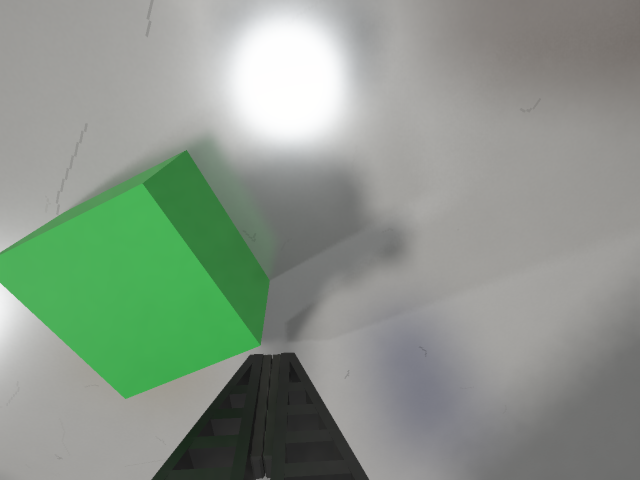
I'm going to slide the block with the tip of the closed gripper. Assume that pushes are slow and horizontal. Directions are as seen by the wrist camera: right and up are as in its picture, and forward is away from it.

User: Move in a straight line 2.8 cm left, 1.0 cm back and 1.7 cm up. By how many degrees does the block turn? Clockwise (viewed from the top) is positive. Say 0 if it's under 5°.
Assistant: 24

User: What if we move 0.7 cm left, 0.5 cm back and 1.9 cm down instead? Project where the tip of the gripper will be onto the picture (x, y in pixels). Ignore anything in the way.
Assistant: (243, 441)

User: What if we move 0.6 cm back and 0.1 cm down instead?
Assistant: (270, 375)
